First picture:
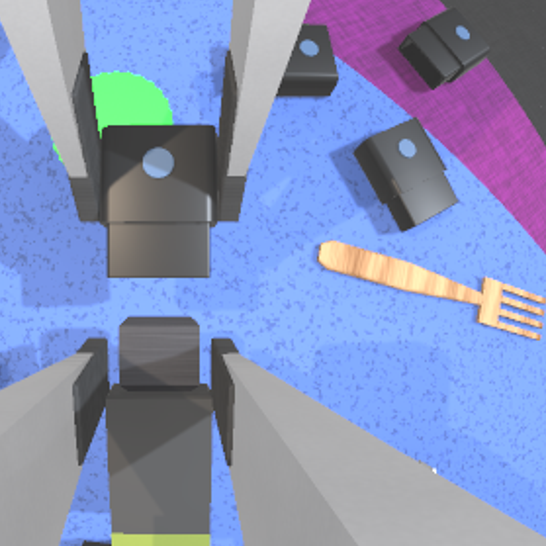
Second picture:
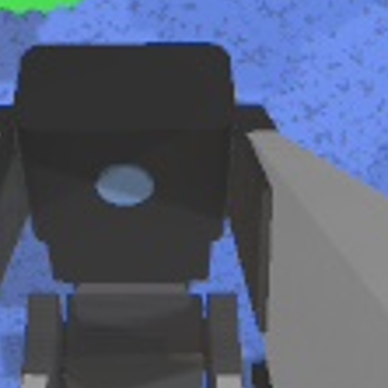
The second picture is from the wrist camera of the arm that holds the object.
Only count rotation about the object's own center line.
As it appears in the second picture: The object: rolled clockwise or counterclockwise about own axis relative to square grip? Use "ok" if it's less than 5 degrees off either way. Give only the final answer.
ok
